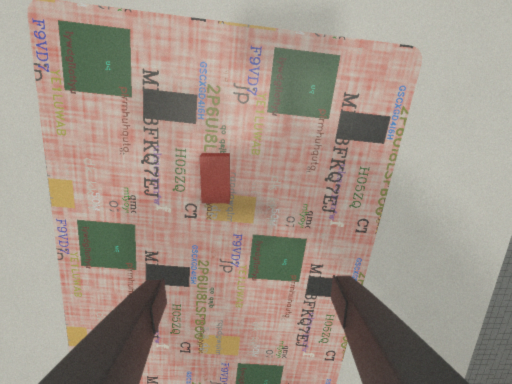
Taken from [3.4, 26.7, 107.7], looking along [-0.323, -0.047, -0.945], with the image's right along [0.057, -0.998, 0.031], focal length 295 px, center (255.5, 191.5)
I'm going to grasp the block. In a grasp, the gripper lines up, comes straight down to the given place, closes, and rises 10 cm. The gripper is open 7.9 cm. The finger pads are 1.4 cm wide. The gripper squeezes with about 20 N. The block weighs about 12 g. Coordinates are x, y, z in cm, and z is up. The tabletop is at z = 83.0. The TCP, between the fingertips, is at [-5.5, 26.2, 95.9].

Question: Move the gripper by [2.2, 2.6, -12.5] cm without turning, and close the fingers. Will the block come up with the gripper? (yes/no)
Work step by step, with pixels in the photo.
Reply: Open fingertips: [171, 172] and [265, 171]
Their height above the table: 0.4 cm
Way in: clear.
The fingers overlap it by 1.0 cm from their tips.
Width at the pads: 2.3 cm
Once gripped, the pads press on it head-on.
Weight: about 12 g
Center of mass: [215, 178], 0.4 cm horizontally from the middle of where it's gripped
The pads can hold that.
Answer: yes
